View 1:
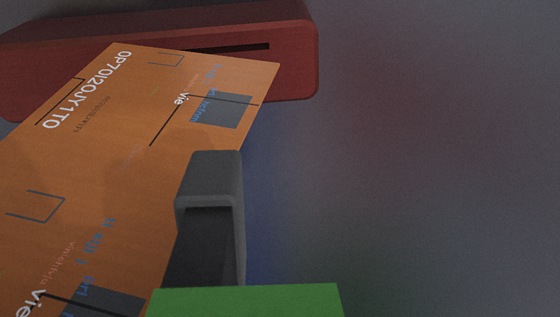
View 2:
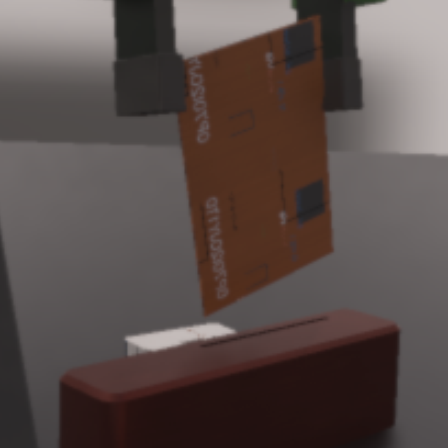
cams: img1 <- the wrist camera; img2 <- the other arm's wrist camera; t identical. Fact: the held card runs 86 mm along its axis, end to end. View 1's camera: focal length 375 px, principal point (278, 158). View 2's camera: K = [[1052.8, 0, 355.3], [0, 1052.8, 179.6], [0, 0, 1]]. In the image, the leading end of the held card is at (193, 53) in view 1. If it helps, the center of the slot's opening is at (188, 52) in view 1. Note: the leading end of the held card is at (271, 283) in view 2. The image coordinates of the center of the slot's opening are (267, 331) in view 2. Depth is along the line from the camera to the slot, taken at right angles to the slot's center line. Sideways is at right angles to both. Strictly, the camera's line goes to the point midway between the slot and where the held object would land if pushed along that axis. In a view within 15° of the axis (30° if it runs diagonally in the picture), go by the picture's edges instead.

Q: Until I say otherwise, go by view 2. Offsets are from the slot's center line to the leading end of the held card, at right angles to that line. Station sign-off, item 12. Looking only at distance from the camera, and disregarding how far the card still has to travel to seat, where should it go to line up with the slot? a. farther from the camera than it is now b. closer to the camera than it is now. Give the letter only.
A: b
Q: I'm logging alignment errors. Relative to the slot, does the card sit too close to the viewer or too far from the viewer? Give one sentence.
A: It sits too far from the viewer.
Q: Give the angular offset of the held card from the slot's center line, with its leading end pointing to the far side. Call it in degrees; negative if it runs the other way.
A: 20
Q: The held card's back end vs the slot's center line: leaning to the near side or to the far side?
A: Near side
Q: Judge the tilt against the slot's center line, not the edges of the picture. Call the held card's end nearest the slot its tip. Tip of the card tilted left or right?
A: Right
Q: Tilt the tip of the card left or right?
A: Left
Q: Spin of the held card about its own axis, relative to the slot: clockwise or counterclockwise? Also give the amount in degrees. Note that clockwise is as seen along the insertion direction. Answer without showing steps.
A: Clockwise, 4°
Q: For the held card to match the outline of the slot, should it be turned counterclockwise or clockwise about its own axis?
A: Counterclockwise
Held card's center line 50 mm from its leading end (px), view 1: (96, 172)
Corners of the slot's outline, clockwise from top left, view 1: (106, 55), (268, 42), (269, 49), (108, 62)
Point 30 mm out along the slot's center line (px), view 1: (170, 87)
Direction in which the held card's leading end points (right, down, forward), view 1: [0.26, -0.69, 0.67]
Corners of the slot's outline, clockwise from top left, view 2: (198, 345), (325, 317), (329, 318), (203, 347)
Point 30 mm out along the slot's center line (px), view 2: (270, 241)
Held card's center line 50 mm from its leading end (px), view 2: (258, 148)
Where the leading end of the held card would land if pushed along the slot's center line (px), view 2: (270, 326)
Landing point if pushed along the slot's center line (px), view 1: (199, 39)
